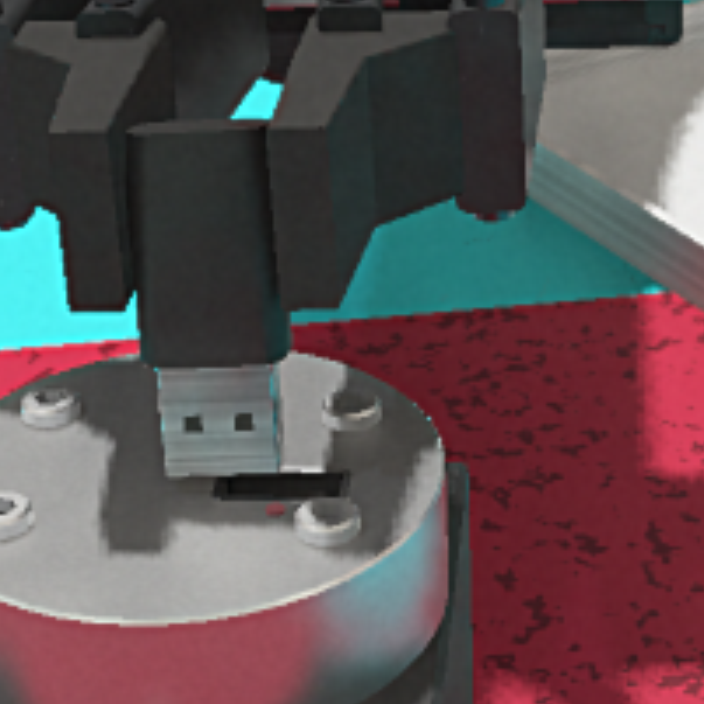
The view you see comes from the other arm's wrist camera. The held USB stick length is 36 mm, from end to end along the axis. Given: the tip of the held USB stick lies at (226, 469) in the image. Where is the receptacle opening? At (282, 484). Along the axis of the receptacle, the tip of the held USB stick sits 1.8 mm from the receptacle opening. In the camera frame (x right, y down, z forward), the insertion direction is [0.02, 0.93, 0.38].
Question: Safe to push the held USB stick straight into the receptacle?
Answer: No. Swing the held USB stick's top 13° nearer to the camera, pivoting on its bottom. Move the held USB stick 5.7 mm to the right and 0.9 mm nearer to the camera. Then guide it straight in.

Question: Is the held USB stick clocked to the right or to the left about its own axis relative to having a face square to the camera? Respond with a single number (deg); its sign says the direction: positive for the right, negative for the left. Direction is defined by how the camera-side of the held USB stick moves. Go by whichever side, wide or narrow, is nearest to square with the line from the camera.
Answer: -11
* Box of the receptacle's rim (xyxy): [219, 471, 343, 497]
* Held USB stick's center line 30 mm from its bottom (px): (203, 187)
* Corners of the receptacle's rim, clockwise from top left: (227, 471), (343, 472), (338, 497), (219, 496)
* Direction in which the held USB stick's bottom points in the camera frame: [0.06, 0.98, 0.17]
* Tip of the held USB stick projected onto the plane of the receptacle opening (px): (227, 484)
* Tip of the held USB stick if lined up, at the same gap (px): (281, 469)
